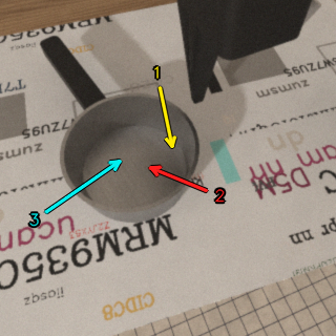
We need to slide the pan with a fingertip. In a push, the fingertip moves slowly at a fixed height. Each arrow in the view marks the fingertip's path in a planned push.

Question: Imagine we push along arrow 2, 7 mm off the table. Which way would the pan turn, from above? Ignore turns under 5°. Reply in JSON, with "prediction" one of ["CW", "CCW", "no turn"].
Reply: {"prediction": "no turn"}
